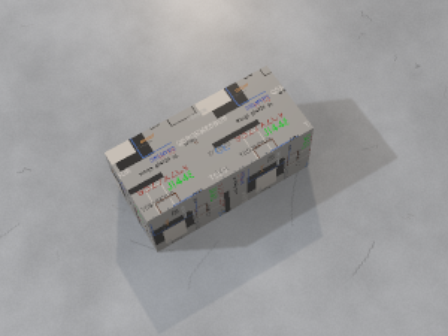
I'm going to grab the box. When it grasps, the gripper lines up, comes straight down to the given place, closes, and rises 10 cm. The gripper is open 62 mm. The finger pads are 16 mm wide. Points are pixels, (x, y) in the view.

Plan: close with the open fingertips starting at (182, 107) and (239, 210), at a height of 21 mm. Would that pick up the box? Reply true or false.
true
